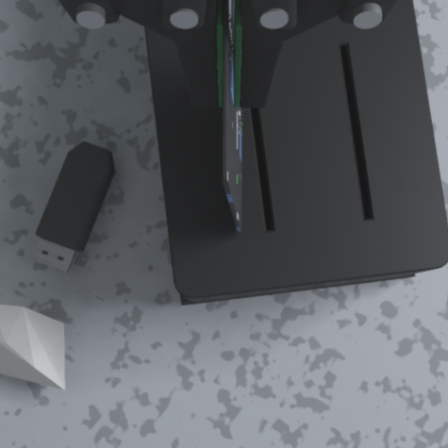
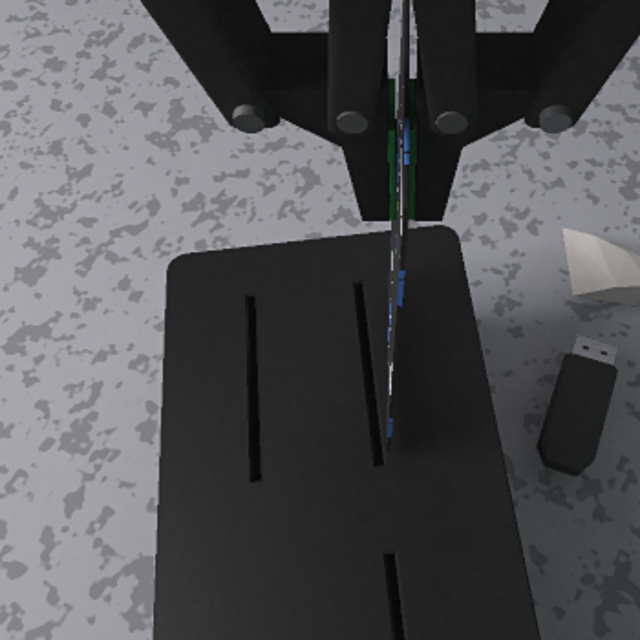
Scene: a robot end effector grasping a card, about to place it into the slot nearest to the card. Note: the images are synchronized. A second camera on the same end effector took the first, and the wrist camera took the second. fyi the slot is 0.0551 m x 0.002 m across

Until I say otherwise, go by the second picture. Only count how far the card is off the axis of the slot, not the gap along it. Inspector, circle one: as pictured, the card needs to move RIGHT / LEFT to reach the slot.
Left

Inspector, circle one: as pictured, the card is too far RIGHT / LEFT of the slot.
Right

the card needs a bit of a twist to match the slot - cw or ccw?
ccw

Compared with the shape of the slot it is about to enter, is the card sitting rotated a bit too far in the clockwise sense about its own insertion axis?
Yes

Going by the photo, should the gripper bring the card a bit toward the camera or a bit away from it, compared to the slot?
A bit toward the camera, 1.2 mm.

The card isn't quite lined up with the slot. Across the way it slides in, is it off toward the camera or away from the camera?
away

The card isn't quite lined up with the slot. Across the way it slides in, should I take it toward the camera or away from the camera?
toward

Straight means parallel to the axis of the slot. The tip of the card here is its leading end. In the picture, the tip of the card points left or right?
left

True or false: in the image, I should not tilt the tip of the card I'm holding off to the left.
True
